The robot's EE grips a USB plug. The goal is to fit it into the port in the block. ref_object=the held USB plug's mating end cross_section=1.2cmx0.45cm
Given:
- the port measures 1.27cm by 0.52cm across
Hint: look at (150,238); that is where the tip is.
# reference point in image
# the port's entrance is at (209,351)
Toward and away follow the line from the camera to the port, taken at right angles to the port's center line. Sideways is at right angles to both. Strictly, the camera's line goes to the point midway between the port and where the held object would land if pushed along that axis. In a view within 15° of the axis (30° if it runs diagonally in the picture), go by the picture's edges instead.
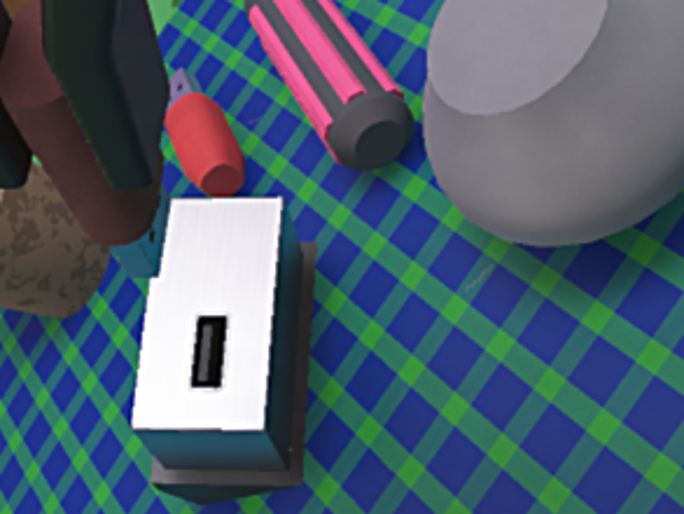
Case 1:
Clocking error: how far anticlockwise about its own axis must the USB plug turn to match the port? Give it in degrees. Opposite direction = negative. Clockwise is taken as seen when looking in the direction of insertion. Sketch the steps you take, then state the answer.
Across its tip, its midline runs from (135,238) to (166,238)
Matched to the port, that would run from (135,239) to (166,238)
So it's rolled about 1° clockwise
Final answer: +1
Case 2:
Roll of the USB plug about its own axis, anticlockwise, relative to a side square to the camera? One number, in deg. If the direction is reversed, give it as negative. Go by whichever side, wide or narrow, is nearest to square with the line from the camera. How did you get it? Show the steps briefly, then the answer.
Across its tip, its midline runs from (135,238) to (166,238)
Square to the camera, that would run from (136,247) to (164,230)
So it's rolled about 35° clockwise
Final answer: -35
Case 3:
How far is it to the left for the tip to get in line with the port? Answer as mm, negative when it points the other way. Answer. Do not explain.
+0.6
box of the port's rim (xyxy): [189, 315, 228, 388]
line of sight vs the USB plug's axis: 34°
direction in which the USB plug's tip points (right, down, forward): [0.02, 0.50, 0.87]
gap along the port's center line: 35.4 mm
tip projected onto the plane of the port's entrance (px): (209,344)
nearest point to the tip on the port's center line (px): (149,246)
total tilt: 1°
